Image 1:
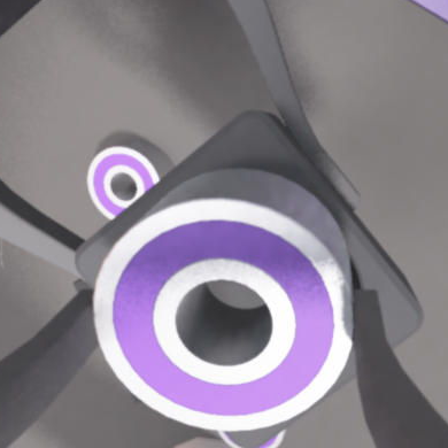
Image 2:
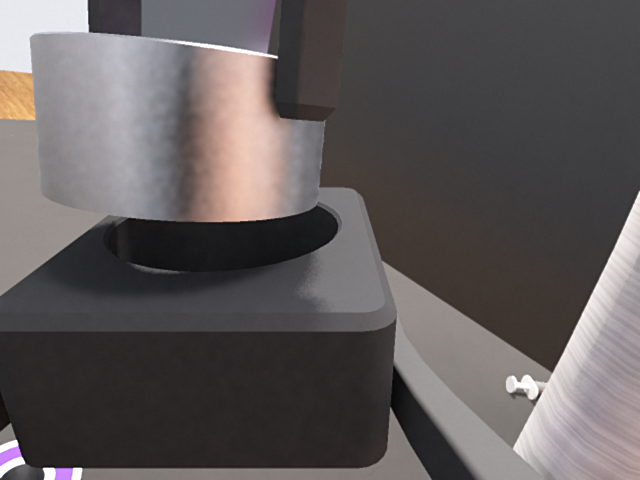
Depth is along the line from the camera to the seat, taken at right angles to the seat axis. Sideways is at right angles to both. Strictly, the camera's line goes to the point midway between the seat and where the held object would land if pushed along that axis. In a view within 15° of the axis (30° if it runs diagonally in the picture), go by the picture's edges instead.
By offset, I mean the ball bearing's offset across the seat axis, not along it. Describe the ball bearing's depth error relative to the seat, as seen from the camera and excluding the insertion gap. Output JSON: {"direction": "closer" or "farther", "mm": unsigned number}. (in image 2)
{"direction": "closer", "mm": 8.8}
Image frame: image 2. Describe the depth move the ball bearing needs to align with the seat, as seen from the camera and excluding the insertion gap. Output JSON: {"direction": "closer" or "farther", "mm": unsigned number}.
{"direction": "farther", "mm": 8.8}
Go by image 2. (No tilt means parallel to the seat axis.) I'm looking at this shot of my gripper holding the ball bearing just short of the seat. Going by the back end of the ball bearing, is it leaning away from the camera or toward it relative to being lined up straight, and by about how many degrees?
Away from the camera, 5°
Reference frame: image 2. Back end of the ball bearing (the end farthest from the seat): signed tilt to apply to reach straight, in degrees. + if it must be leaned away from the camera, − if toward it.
-5°
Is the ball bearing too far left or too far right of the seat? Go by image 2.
left
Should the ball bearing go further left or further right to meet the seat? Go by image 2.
right
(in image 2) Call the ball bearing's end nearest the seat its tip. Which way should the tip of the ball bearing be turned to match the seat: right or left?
Right
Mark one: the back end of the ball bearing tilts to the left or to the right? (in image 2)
right
